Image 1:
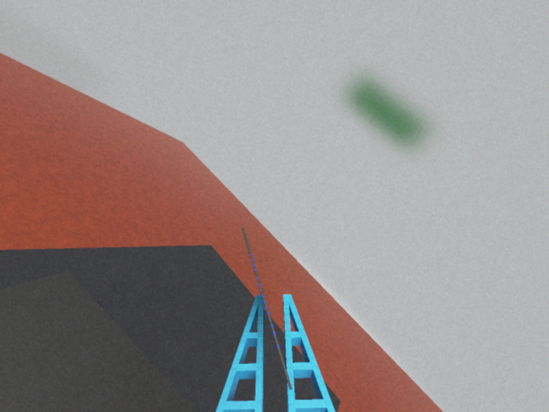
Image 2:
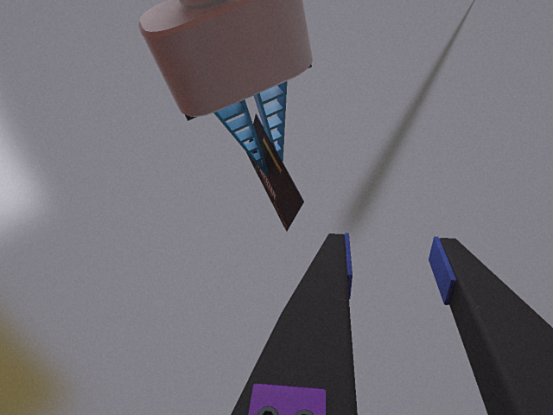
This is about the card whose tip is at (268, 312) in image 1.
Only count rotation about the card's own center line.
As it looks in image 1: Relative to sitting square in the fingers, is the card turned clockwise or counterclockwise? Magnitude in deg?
Counterclockwise, 17°
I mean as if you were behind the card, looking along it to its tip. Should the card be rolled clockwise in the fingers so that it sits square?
Yes
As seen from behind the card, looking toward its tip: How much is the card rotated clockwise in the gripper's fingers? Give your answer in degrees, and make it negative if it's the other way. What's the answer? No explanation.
-17
